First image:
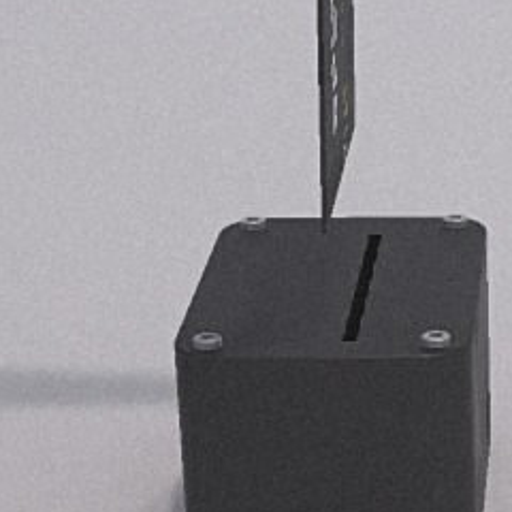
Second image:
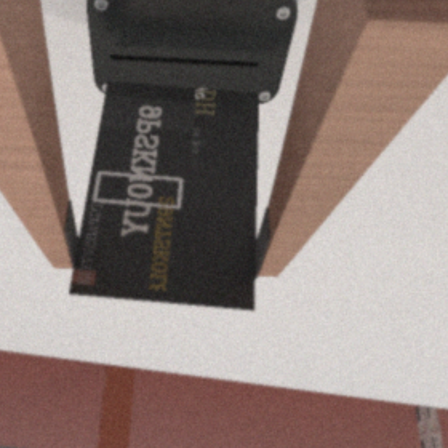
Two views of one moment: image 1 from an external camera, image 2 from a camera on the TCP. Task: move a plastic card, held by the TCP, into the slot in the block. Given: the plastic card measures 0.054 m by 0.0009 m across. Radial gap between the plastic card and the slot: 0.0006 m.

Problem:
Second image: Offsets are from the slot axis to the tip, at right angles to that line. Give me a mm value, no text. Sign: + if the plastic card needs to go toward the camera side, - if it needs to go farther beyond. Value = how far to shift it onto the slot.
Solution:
-3.1

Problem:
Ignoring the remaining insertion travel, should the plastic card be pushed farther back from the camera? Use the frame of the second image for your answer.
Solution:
Yes.

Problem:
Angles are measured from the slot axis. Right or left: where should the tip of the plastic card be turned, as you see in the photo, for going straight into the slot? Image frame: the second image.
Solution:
left

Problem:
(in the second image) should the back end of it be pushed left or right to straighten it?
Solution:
right

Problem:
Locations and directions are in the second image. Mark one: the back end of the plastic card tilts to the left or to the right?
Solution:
left
